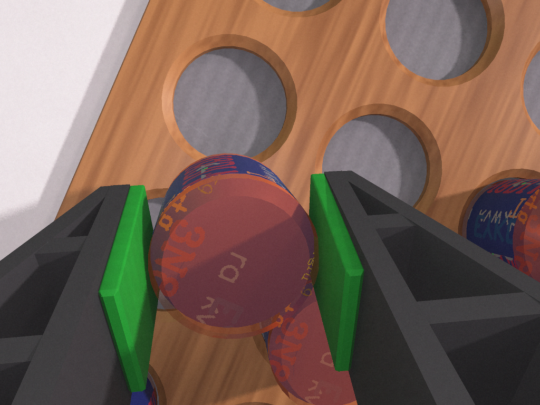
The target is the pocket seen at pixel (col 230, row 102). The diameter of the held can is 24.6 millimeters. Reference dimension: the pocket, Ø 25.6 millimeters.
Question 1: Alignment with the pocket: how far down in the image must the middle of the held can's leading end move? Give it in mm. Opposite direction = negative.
-23.8
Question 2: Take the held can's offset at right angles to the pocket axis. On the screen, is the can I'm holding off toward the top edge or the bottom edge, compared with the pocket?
bottom
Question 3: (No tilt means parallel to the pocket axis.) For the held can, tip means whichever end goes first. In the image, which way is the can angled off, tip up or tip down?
Tip up
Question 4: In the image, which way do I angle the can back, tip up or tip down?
Tip down
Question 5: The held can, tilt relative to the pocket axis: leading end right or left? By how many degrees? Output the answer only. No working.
left, 3.7°
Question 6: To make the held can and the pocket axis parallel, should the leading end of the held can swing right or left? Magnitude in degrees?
right, 3.7°
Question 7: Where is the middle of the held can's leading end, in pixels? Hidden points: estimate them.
(226, 214)
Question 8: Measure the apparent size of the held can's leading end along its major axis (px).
106 px
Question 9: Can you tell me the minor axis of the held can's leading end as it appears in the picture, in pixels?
100 px
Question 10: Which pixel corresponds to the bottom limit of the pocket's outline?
(230, 160)
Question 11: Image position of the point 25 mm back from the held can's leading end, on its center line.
(236, 263)
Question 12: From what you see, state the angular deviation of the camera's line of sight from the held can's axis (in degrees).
16.6°
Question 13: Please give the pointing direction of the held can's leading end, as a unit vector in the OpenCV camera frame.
[-0.15, -0.25, 0.96]
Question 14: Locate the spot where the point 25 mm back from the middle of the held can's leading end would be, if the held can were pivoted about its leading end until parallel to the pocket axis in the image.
(225, 225)
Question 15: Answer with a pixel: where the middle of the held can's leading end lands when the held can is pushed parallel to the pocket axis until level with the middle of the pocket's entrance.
(227, 211)
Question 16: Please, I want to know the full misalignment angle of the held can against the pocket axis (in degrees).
13.3°
